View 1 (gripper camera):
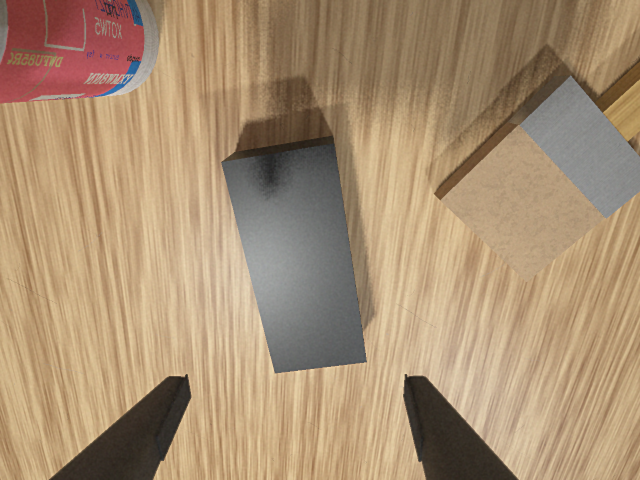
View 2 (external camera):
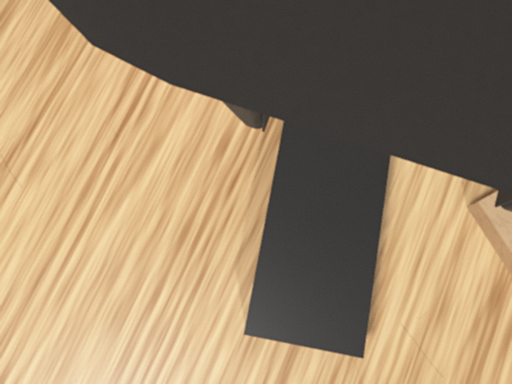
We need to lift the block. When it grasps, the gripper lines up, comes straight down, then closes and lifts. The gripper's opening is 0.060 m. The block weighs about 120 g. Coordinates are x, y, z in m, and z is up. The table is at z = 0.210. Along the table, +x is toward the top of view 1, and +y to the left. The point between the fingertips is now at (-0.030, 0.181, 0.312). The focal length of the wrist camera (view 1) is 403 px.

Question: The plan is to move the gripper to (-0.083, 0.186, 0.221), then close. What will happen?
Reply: A finger hits the block on the way in.

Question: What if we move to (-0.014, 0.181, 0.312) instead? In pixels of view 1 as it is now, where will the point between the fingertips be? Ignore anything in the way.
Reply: (294, 337)

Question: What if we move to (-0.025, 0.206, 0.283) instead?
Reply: (227, 313)

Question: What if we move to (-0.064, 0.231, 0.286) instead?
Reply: (169, 405)

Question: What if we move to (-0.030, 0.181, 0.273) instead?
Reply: (304, 310)

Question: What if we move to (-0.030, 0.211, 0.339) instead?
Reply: (147, 467)

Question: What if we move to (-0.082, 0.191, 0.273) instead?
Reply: (280, 417)

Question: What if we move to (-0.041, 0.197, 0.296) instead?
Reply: (249, 373)

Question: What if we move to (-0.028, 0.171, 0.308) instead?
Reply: (330, 367)
